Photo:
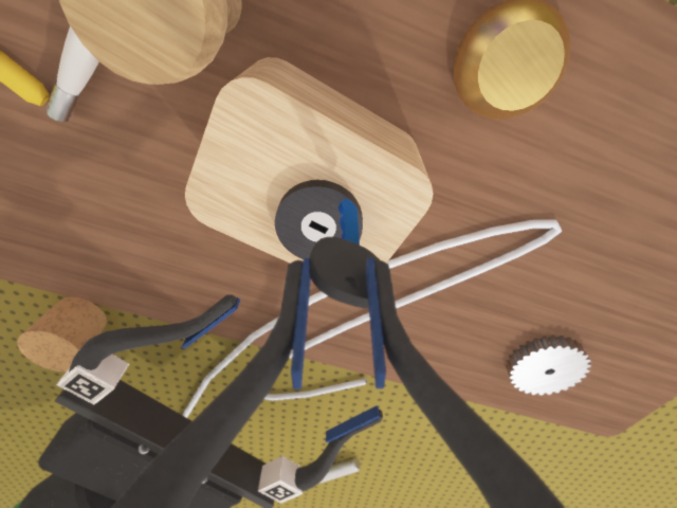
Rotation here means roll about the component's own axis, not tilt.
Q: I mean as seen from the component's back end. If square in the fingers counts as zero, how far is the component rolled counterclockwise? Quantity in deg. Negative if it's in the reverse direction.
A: -24.1
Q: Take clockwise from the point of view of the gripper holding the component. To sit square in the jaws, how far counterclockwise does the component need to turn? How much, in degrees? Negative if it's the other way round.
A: 24.1
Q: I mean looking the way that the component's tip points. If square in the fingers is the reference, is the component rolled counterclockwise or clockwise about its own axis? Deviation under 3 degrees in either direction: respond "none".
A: Clockwise
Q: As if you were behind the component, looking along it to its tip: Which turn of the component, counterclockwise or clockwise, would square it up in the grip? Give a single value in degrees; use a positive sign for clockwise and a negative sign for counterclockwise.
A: -24.1
